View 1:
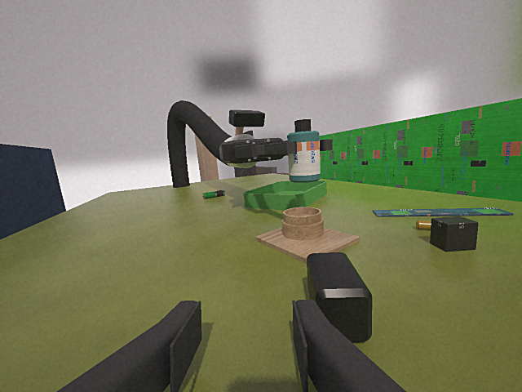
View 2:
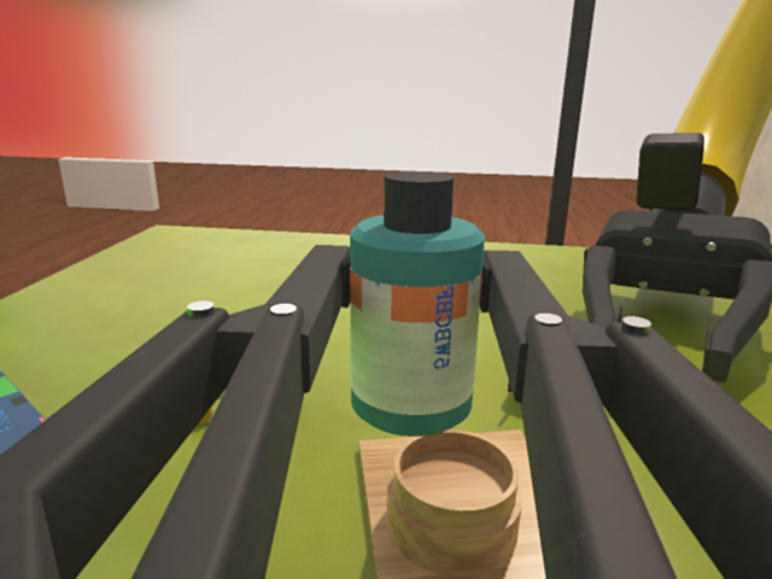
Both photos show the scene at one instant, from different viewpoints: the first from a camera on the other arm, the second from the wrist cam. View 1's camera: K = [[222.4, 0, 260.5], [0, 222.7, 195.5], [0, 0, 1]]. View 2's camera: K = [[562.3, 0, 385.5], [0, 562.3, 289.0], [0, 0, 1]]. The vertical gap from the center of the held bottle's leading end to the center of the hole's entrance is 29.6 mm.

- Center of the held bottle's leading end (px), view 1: (304, 180)
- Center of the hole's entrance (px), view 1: (301, 211)
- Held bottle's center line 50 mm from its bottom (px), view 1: (303, 133)
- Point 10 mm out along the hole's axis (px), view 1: (301, 202)
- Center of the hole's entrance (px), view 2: (455, 465)
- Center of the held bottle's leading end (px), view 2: (411, 406)
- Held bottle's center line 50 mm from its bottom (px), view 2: (417, 228)
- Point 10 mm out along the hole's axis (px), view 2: (457, 439)
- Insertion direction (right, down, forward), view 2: [-0.01, 0.93, 0.36]
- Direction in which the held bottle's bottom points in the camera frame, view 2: [-0.02, 0.94, 0.34]
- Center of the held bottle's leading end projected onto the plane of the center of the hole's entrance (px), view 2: (408, 492)
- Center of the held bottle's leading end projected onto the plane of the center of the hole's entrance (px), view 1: (305, 206)
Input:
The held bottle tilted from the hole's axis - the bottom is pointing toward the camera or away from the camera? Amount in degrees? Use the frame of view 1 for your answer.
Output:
Away, 1°
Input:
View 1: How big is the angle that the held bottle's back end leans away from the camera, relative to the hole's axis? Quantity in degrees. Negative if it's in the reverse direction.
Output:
-1
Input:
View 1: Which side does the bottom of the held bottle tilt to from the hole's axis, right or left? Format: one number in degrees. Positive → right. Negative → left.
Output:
-1
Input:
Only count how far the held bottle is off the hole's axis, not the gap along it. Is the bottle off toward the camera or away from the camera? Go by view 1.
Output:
away from the camera
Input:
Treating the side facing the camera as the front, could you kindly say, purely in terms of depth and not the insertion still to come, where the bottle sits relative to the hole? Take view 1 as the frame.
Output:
Behind it
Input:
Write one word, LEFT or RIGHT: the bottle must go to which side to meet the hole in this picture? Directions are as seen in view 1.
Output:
LEFT
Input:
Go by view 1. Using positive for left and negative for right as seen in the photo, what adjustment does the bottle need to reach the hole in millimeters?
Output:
+4 mm
